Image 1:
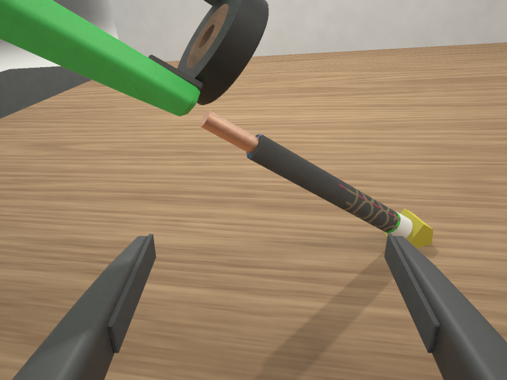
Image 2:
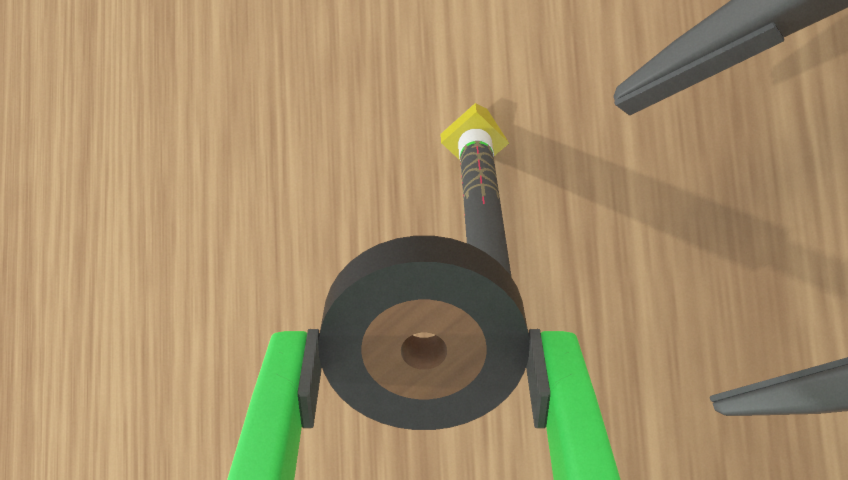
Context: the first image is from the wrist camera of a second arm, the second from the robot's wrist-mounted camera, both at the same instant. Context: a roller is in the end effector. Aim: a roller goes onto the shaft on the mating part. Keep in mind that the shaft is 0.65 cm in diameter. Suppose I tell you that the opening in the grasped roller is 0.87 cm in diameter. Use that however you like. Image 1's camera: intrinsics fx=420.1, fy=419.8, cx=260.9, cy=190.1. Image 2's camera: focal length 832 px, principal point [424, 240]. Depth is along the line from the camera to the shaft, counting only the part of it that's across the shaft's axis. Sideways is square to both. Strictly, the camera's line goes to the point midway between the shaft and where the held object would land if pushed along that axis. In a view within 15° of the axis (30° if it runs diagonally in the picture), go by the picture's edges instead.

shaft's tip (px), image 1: [204, 118]
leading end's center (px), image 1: [231, 54]
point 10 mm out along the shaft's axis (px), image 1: [179, 104]
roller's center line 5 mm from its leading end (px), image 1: [219, 45]
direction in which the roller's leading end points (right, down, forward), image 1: [0.77, 0.42, 0.48]
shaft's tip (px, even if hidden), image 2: [501, 371]
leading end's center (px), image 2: [423, 319]
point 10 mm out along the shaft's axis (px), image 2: [505, 405]
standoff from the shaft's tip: 3.2 mm
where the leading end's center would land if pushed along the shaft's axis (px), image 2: [423, 309]
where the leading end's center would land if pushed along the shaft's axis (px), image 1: [239, 59]
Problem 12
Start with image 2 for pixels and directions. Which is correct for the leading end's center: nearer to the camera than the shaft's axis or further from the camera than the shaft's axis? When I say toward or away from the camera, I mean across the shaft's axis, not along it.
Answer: nearer
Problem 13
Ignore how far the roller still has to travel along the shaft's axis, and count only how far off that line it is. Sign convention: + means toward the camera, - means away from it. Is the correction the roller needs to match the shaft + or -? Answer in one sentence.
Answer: The correction is -.
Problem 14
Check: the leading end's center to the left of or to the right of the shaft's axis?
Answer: left
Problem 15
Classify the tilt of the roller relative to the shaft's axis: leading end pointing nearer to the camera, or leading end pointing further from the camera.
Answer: further
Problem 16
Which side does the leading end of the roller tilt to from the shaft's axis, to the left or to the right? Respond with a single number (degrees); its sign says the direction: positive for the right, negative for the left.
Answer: -0.3
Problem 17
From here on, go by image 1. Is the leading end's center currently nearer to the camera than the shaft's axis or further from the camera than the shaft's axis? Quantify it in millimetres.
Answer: nearer, 2.1 mm
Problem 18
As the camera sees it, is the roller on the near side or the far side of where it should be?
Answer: the near side
